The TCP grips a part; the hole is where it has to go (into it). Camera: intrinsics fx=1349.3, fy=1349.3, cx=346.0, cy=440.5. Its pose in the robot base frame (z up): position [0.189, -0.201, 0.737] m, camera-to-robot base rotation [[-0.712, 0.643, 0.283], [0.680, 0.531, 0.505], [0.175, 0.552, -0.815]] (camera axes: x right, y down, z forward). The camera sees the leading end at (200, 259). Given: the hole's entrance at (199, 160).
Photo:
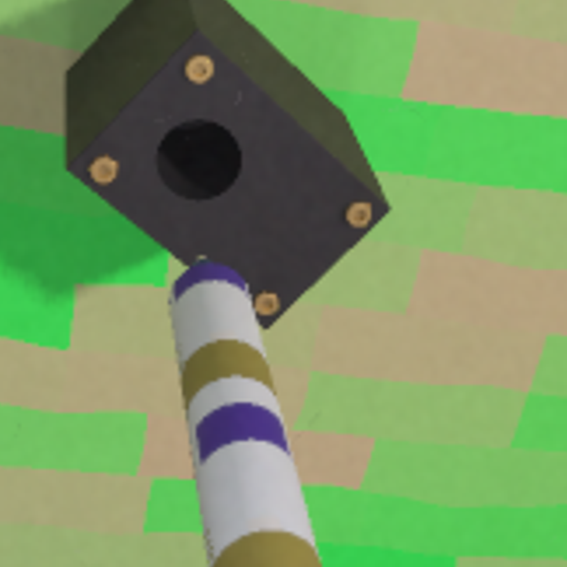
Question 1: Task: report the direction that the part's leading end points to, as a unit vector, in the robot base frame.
[0.02, 0.02, -1.00]
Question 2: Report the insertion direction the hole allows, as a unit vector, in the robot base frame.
[0.00, 0.00, -1.00]
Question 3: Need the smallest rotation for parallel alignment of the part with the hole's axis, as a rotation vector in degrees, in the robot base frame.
[-1, 1, 0]
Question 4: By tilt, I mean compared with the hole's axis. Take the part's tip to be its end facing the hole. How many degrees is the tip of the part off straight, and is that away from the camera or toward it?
1.5°, away from the camera
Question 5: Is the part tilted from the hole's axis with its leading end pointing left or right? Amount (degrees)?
Left, 0.3°
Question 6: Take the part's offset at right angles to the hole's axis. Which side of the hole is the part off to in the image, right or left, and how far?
Left, 4 mm
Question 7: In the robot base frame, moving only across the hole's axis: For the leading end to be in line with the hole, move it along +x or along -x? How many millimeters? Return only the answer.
-x, 8 mm
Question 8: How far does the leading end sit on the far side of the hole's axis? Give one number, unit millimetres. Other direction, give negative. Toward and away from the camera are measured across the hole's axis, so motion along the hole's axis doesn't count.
+9
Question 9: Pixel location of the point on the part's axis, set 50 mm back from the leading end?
(226, 385)
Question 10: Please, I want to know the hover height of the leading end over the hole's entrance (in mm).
28 mm
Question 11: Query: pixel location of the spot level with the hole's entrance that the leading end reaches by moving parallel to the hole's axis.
(189, 201)
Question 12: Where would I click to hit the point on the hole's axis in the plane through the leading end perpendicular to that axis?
(211, 216)
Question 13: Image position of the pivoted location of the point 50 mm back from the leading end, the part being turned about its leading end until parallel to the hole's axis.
(226, 392)
